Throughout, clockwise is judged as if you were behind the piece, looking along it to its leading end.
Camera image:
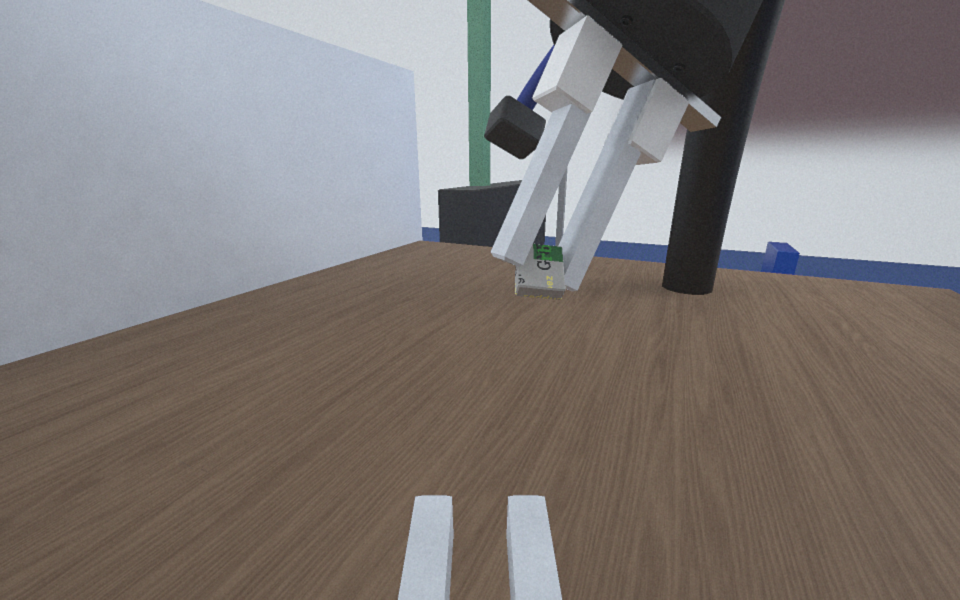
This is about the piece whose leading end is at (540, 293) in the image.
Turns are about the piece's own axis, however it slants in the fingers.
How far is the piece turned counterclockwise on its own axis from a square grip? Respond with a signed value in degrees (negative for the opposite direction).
-26
